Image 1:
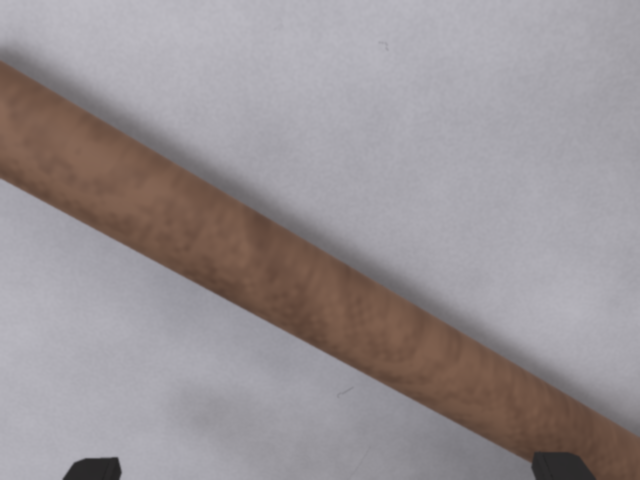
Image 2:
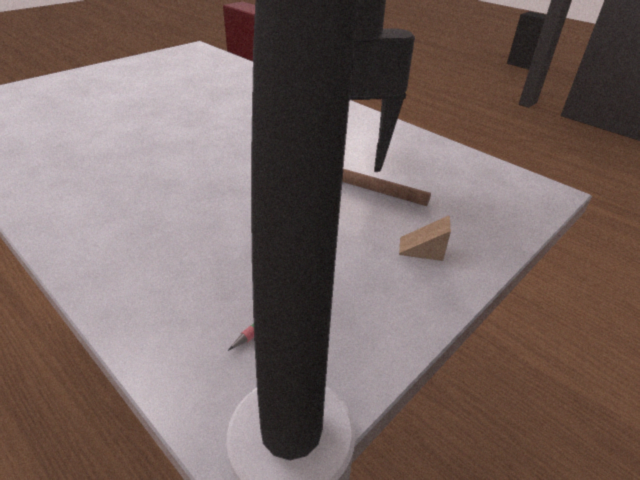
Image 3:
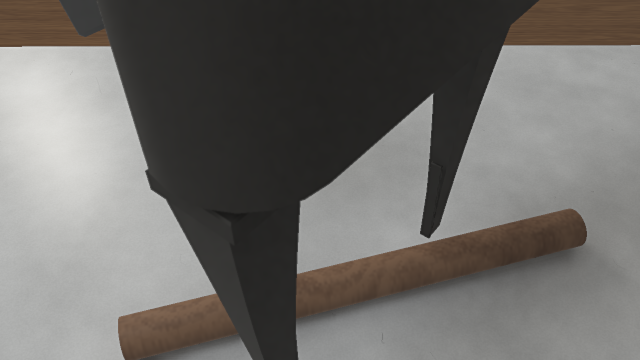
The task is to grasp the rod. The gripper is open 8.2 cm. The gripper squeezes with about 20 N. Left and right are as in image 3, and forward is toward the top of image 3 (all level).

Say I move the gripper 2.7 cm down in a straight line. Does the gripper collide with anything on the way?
Yes.
